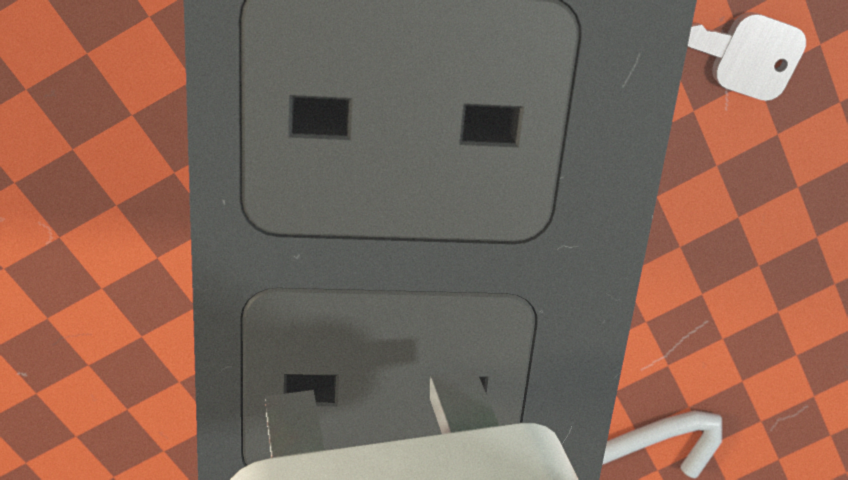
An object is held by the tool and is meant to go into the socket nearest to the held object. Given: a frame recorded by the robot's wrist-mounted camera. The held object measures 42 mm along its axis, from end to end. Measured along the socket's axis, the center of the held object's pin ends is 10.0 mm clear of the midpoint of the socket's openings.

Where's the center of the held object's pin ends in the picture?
[372, 391]

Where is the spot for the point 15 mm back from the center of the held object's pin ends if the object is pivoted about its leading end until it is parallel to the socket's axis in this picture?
[377, 464]

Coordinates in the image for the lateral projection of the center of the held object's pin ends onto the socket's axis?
[390, 433]

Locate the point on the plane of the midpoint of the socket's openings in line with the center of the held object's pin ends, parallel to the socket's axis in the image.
[368, 351]

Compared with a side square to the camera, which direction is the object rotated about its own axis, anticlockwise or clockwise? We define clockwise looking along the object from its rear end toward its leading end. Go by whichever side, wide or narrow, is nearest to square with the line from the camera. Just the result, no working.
Clockwise

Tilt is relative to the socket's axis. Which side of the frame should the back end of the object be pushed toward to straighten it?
Left

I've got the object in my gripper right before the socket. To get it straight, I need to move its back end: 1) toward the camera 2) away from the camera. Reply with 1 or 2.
1

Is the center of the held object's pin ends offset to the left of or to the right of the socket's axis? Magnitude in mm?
Left, 2.0 mm

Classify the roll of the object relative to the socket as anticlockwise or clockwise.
Anticlockwise

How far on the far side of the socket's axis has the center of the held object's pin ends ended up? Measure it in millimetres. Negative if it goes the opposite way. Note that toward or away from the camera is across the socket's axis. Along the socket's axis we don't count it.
-7.2

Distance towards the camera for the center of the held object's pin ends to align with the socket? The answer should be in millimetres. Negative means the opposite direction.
-7.2
